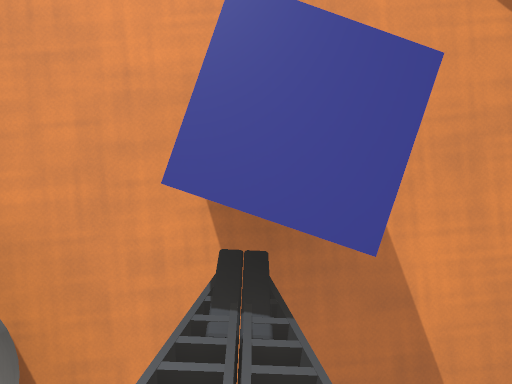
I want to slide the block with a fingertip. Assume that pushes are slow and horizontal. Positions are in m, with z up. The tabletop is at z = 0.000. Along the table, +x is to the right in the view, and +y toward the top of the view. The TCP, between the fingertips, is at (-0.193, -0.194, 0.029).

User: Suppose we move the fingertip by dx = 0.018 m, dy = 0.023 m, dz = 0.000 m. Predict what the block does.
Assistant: It slides, and turns counterclockwise by about 20° (seen from above).

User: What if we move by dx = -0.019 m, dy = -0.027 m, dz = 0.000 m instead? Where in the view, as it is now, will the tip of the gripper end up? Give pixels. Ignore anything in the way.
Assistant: (184, 360)

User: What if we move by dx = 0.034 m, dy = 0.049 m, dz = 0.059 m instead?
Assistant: (451, 43)

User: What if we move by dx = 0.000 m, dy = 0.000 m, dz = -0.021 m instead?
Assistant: (243, 262)
